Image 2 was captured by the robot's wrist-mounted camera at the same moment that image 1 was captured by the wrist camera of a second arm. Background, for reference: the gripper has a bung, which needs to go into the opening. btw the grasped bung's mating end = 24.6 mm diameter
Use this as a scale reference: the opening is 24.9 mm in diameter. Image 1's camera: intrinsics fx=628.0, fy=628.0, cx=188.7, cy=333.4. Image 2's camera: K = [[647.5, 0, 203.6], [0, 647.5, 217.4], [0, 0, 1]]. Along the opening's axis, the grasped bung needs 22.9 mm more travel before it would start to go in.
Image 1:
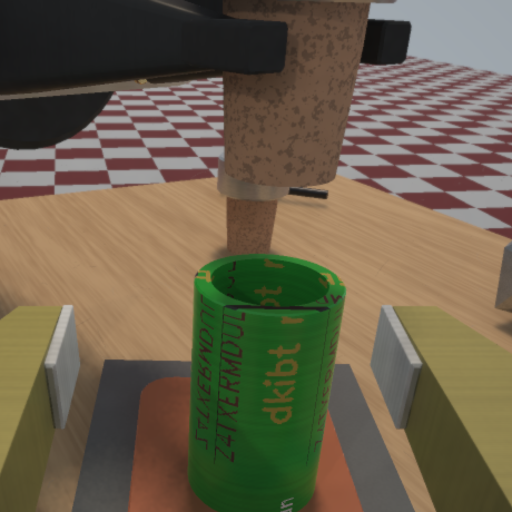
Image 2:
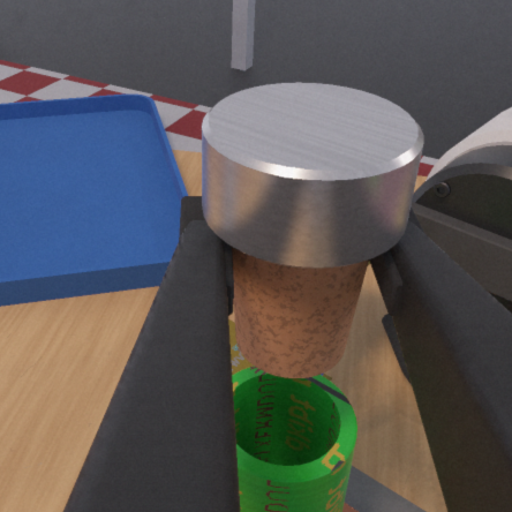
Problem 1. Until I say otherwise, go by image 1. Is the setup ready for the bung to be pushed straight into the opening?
Yes. It's lined up and straight, so push it straight in.
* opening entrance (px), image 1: (269, 280)
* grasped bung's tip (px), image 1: (279, 172)
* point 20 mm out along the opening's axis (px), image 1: (278, 186)
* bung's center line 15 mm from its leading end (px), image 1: (287, 89)
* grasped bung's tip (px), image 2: (290, 337)
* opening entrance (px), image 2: (282, 416)
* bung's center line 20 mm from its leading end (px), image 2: (298, 255)
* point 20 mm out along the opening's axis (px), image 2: (288, 348)
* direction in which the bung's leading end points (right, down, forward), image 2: [0.00, 0.84, 0.54]
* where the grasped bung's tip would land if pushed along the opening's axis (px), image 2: (282, 416)
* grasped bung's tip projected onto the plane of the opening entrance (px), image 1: (269, 280)
